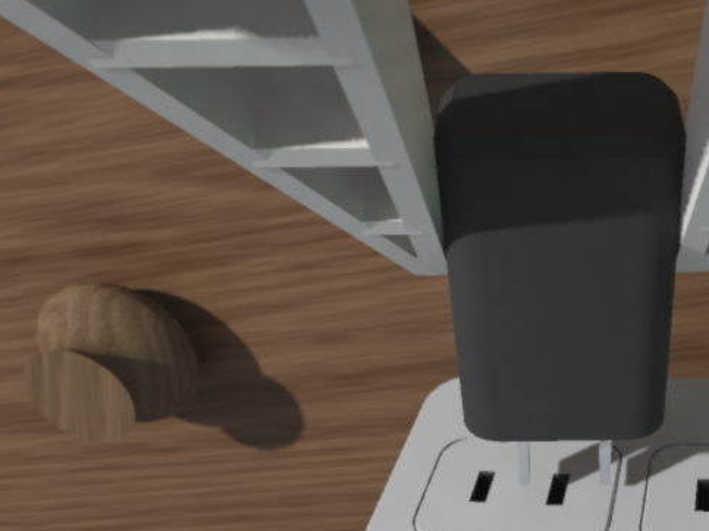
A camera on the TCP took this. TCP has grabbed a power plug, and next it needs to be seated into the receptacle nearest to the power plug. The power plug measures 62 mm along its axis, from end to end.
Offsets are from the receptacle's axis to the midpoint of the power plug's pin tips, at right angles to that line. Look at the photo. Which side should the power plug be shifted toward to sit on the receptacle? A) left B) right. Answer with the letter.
A
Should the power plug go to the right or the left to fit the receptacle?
It should go to the left.
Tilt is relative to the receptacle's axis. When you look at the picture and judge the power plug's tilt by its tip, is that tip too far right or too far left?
The tip is too far left.
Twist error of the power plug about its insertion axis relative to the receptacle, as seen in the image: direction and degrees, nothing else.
counterclockwise 10°
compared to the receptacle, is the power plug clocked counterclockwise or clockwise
counterclockwise
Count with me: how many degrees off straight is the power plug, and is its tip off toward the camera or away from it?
6 degrees, away from the camera.
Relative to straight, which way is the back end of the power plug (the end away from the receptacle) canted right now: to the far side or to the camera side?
Camera side
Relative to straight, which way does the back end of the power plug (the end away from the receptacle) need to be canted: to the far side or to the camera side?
Far side
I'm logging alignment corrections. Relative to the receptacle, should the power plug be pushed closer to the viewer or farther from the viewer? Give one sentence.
It should be pushed farther from the viewer.
